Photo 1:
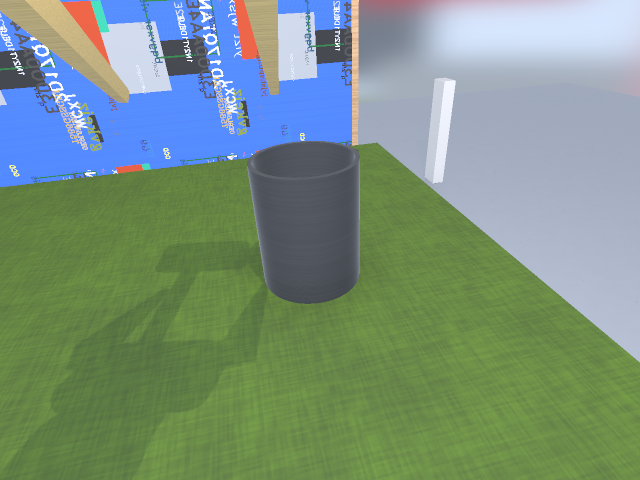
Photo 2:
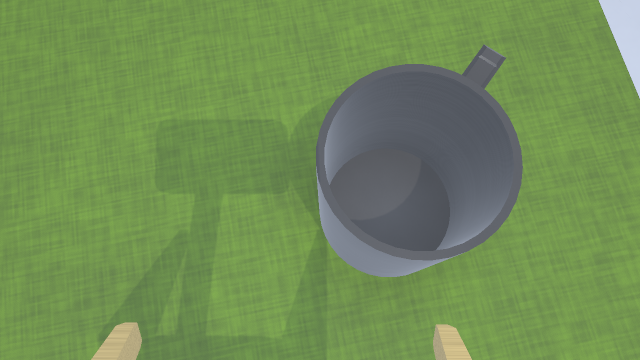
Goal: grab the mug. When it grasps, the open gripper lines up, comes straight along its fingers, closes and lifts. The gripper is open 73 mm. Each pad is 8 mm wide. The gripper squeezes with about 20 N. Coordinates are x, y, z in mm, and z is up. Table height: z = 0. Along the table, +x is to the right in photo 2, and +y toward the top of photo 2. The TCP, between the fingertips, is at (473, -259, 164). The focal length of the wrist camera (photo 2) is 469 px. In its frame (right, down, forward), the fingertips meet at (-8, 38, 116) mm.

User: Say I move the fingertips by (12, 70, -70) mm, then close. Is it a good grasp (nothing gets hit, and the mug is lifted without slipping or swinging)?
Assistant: Yes

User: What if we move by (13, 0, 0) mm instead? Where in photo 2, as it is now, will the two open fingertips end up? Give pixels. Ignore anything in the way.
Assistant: (190, 331) and (486, 333)

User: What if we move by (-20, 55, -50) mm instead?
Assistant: (153, 173) and (344, 173)

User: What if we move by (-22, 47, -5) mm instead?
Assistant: (88, 157) and (343, 157)

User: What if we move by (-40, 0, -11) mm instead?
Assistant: (7, 329) and (275, 331)
